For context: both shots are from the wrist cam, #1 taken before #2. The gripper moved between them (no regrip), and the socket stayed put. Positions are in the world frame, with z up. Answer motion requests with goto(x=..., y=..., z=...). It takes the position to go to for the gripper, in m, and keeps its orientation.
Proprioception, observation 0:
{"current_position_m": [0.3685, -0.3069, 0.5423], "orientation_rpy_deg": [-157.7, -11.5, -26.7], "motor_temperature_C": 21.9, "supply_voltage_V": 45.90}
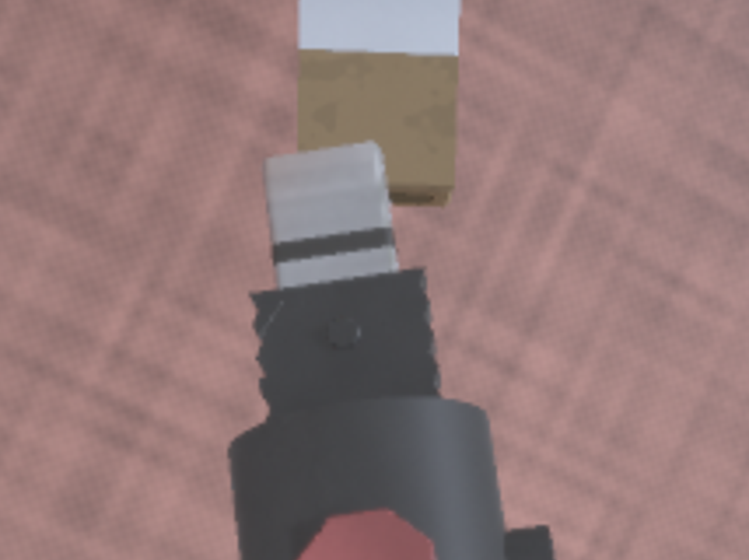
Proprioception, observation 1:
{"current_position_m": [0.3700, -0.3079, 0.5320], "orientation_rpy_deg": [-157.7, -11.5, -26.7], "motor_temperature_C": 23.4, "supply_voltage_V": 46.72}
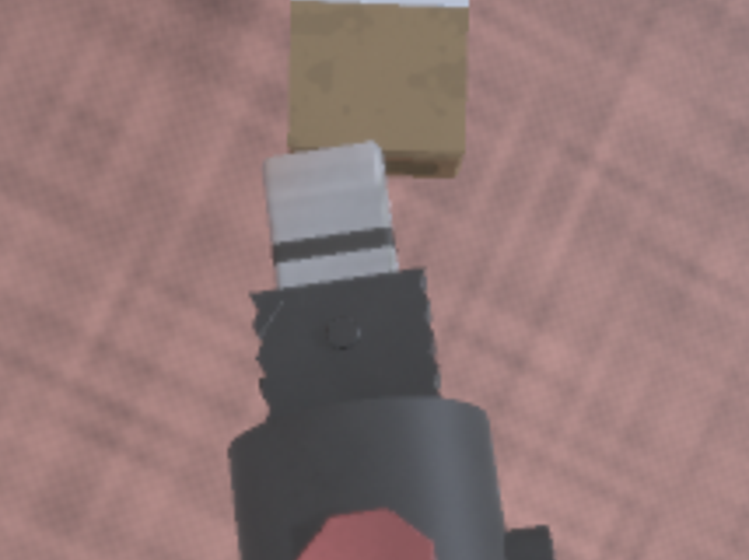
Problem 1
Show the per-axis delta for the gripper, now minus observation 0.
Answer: [0.0015, -0.0010, -0.0103]
